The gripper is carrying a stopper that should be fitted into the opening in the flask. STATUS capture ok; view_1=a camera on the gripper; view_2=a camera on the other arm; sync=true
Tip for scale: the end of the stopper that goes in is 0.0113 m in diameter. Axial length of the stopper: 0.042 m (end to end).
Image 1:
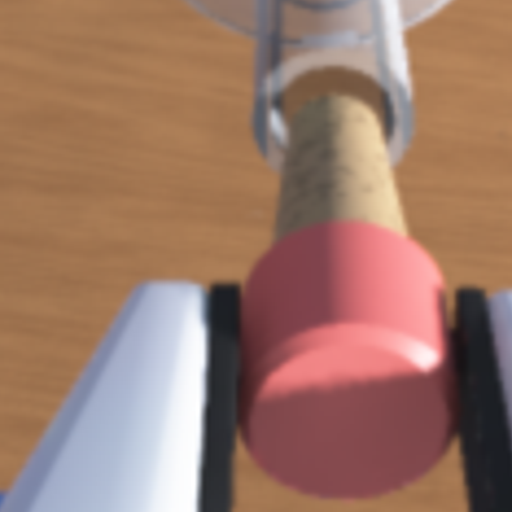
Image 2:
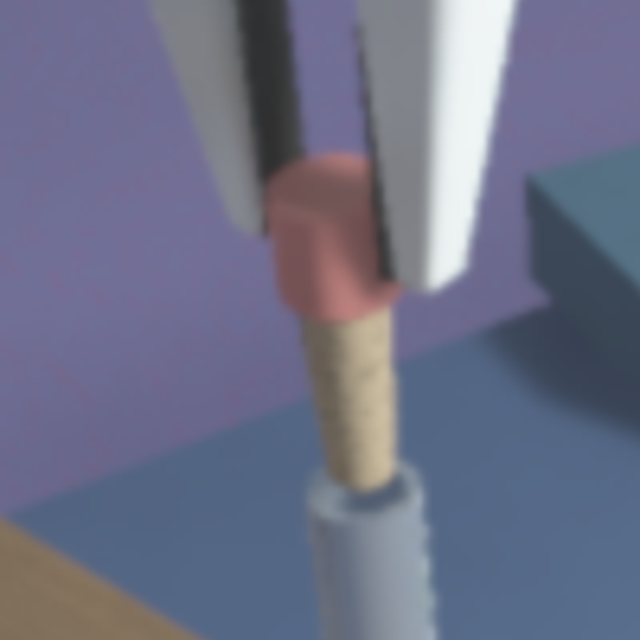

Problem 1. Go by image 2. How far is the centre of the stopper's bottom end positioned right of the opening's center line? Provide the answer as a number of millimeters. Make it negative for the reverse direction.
0.0
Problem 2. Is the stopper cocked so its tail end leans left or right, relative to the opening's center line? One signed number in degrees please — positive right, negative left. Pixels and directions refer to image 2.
0.2
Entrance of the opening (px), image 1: (333, 121)
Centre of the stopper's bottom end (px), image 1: (333, 136)
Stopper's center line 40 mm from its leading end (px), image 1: (348, 403)
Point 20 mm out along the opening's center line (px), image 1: (339, 234)
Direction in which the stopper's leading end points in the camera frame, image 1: [0.01, -0.45, 0.89]
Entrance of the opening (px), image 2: (363, 488)
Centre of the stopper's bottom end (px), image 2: (360, 470)
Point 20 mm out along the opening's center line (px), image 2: (348, 361)
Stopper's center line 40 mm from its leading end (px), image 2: (331, 199)
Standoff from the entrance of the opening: 3.0 mm
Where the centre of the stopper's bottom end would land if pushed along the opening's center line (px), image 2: (363, 488)
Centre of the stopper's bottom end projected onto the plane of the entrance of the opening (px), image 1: (333, 121)
